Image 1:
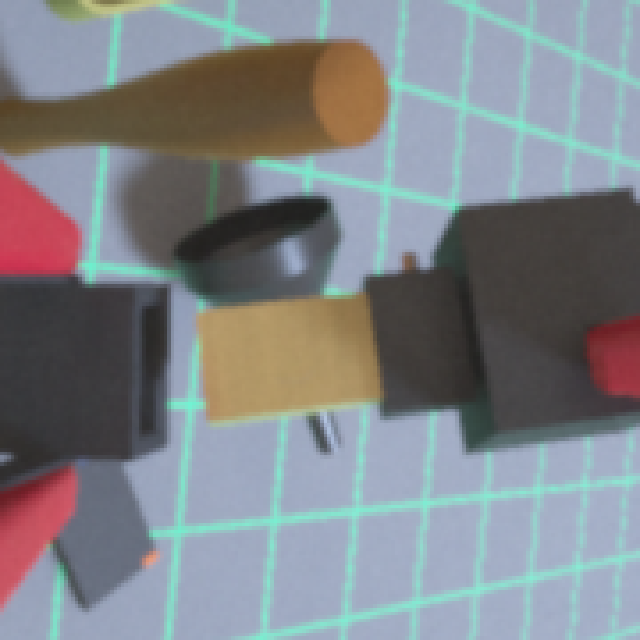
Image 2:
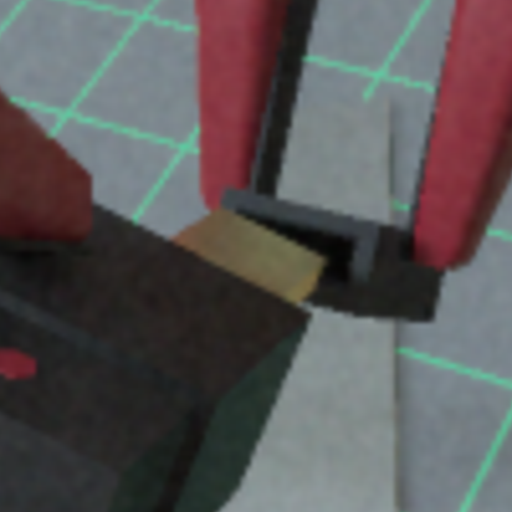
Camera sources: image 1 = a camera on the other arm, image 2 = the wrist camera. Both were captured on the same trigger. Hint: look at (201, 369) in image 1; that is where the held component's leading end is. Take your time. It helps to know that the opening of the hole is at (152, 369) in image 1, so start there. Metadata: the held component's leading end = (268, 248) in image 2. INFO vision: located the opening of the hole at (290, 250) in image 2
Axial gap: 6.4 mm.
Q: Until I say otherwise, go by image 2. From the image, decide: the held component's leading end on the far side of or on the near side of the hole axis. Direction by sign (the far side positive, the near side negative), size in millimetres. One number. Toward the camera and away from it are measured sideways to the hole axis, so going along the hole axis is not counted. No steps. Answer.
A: 0
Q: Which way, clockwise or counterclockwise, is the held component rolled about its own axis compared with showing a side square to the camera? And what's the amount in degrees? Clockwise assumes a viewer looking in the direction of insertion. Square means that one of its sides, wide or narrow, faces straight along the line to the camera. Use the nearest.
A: 29 degrees counterclockwise
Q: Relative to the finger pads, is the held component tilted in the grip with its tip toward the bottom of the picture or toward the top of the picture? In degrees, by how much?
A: 17 degrees up
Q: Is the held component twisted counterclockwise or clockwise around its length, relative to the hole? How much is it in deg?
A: 15 degrees clockwise
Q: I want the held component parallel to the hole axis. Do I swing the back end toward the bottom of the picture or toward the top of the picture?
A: up
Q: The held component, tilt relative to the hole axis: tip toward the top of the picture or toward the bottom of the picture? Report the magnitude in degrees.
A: 19 degrees up
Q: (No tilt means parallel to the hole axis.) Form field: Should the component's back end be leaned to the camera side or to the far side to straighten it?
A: The back end should be leaned 7° to the far side.
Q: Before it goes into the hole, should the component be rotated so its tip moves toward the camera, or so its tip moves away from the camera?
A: It should be rotated so its tip moves toward the camera.
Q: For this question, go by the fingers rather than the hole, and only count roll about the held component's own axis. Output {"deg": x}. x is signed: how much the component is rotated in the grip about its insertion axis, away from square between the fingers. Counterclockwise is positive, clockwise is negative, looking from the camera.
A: {"deg": -27}
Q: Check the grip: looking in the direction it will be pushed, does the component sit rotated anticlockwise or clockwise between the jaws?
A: It sits rotated clockwise between the jaws.
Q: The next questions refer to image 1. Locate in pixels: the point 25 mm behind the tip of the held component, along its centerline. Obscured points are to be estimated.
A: (401, 344)
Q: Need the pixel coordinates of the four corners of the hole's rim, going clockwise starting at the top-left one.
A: (143, 306), (163, 305), (160, 428), (140, 436)
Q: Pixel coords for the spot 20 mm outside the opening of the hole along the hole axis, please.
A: (309, 375)
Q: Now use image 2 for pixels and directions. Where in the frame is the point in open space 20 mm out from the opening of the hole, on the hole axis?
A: (211, 236)
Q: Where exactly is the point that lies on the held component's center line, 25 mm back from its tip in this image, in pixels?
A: (179, 313)
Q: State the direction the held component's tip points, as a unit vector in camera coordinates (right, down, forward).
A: [0.18, -0.30, 0.94]
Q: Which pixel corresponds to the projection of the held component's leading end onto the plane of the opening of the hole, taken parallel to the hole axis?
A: (291, 252)
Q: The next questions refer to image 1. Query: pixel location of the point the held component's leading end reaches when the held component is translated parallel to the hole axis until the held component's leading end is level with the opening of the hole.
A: (152, 367)
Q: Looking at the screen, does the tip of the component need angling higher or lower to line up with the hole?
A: Higher
